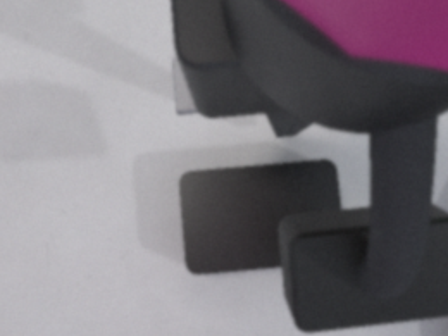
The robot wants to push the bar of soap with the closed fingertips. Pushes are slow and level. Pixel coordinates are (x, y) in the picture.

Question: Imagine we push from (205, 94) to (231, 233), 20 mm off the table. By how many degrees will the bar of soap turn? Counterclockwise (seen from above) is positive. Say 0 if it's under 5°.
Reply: 28
